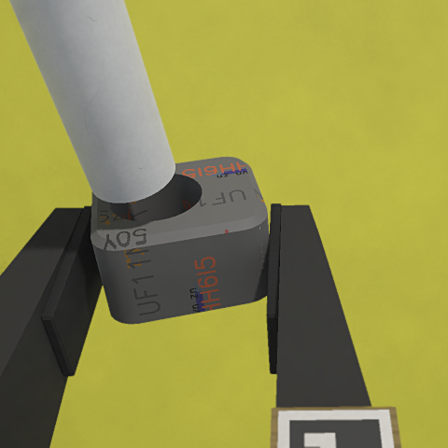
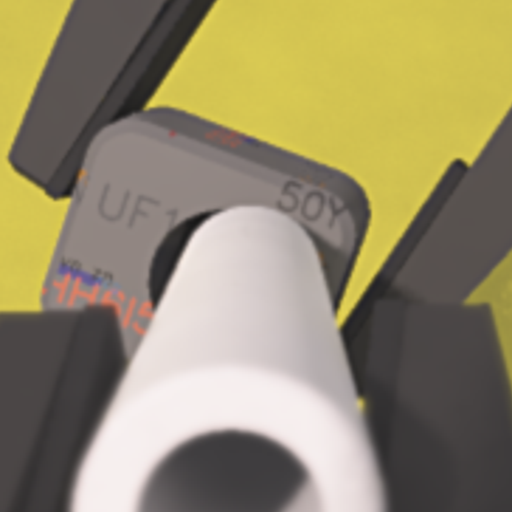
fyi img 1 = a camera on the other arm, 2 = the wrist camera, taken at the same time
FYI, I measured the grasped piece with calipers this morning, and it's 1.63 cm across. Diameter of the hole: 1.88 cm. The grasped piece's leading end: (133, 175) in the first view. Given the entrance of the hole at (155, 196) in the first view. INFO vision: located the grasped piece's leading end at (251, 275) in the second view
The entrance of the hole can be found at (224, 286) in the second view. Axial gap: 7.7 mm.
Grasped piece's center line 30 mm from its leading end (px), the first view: (78, 28)
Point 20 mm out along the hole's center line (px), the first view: (139, 104)
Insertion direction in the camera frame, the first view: [0.04, 0.83, 0.56]
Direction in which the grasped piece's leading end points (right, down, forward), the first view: [0.12, 0.73, 0.67]
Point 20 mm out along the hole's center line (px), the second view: (192, 318)
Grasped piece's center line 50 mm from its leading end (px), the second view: (246, 328)
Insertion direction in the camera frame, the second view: [0.00, -0.20, 0.98]
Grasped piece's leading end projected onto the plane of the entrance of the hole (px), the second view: (261, 264)
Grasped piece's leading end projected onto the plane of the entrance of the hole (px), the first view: (140, 209)
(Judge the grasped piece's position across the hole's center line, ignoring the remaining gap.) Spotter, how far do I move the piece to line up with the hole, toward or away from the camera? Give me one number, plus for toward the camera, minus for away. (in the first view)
-4 mm
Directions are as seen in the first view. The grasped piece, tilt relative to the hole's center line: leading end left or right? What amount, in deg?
Right, 7°
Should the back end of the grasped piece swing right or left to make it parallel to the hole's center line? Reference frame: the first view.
Right
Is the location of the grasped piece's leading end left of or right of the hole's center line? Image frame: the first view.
Left
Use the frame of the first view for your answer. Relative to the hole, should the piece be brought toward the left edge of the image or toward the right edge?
It should be brought toward the right edge.
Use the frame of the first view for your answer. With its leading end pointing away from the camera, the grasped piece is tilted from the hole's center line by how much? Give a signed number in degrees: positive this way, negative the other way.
7
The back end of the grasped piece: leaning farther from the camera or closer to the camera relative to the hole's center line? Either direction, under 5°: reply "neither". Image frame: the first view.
Closer
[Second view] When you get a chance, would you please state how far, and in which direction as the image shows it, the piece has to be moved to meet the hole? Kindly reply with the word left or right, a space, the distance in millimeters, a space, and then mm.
left 5 mm
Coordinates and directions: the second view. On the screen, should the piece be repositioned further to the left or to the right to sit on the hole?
It should be repositioned further to the left.
